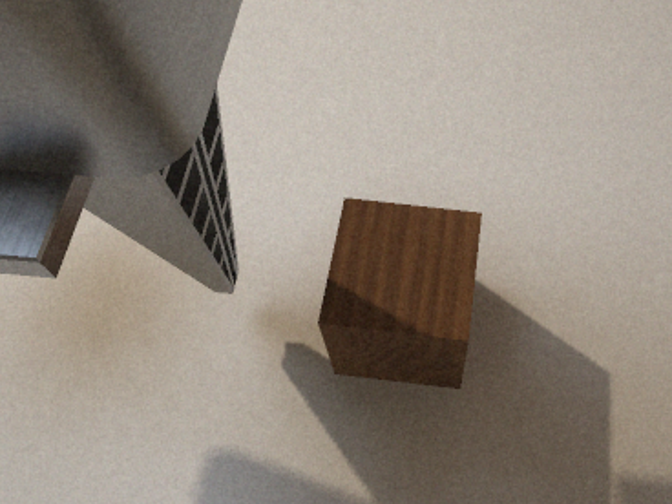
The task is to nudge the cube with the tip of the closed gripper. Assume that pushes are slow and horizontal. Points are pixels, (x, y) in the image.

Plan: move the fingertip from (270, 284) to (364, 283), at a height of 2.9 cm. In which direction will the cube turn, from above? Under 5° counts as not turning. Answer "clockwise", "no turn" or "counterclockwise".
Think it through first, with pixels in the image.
In the image, it goes mostly right.
The center of mass is at (404, 297). Projected to the push's height, it's at (404, 282).
The push's line passes through the center of mass.
Pushing right, through the center of mass, slides it with almost no turn.
Answer: no turn
